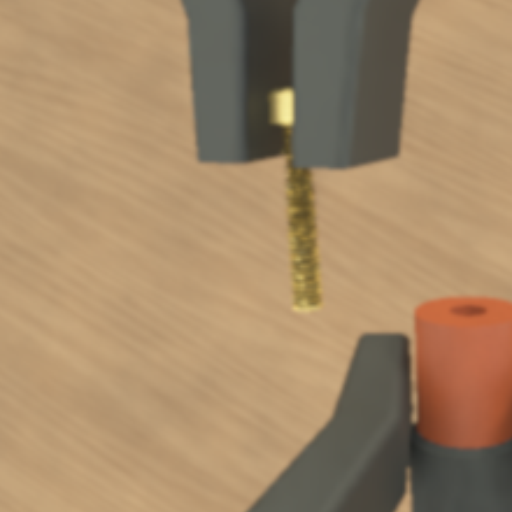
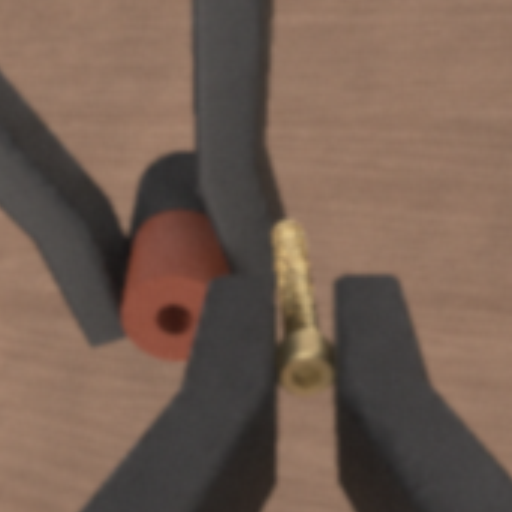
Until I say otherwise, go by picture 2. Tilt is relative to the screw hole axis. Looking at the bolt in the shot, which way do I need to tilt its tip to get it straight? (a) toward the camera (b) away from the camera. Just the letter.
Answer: b
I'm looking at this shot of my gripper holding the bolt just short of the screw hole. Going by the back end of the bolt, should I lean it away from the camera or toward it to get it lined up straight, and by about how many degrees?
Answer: Toward the camera, 2°
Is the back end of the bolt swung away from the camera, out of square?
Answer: Yes
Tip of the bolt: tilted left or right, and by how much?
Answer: Left by 3°
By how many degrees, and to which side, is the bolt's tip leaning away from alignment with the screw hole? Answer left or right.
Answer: 3 degrees, left
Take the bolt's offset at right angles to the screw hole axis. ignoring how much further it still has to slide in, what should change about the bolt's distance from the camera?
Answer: make it farther
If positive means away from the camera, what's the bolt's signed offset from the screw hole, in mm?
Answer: -20.4 mm
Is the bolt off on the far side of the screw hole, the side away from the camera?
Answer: No
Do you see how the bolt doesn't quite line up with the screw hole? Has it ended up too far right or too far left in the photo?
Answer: It's ended up too far right.
